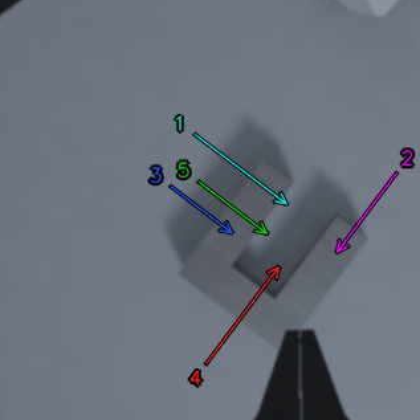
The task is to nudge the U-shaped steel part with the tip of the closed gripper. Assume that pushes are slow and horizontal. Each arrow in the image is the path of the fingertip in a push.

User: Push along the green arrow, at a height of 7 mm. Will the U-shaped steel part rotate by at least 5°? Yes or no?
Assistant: Yes

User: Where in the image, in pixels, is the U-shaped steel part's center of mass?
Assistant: (268, 260)

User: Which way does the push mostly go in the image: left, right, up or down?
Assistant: right

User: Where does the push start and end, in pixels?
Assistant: From (198, 181) to (266, 233)
